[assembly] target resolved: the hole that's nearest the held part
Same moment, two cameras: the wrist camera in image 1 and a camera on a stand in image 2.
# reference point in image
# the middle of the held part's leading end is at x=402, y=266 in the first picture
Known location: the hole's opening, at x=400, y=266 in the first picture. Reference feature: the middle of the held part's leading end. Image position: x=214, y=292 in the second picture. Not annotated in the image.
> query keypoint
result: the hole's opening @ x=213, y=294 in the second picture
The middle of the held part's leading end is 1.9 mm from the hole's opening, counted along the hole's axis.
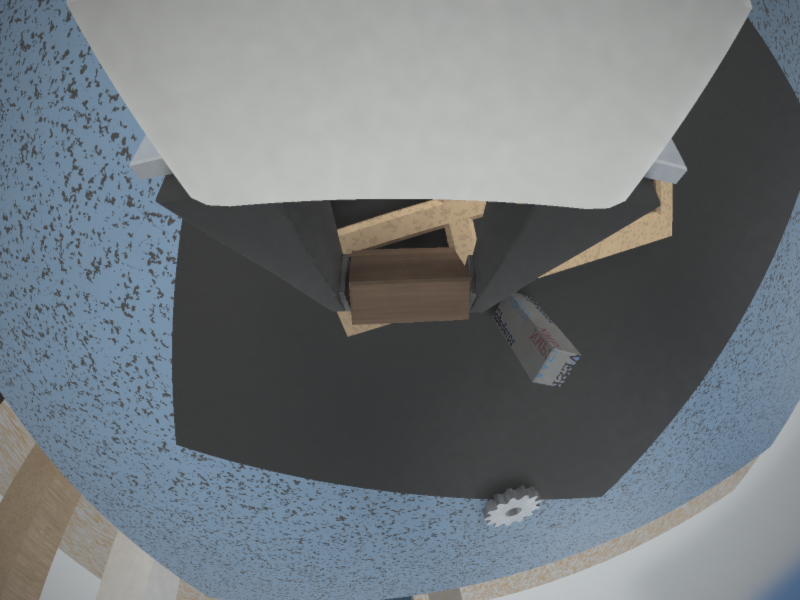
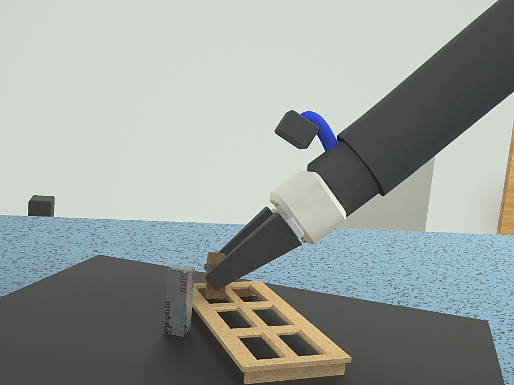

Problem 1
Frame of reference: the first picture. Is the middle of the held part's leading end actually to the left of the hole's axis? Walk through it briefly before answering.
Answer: Leading end at x=402, y=266, hole at x=400, y=266
Gap along the axis ≈ 1.9 mm
Pushed straight in, it lands at x=402, y=264
Its miss has a component of 2.5 px to the right
Scale that way ≈ 2.35 px/mm
Offset = 2.5 / 2.35 = 1.1 mm
Final answer: No
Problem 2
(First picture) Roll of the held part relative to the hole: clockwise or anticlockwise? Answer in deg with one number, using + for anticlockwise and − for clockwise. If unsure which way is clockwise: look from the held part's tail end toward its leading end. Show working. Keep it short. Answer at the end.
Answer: Across its leading end, its midline runs from x=355, y=268 to x=449, y=265
Matched to the hole, that would run from x=357, y=280 to x=448, y=253
So it's rolled about 16° clockwise
Final answer: -16
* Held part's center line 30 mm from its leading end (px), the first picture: x=410, y=298
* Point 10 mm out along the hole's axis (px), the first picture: x=402, y=275
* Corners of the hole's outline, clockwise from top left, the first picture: x=341, y=261, x=445, y=228, x=455, y=271, x=357, y=301
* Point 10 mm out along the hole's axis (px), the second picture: x=214, y=283
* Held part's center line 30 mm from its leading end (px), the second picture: x=216, y=261
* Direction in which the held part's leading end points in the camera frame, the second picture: [-0.08, 0.99, 0.14]
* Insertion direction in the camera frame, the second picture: [-0.09, 0.98, 0.16]
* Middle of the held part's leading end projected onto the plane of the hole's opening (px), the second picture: x=214, y=294
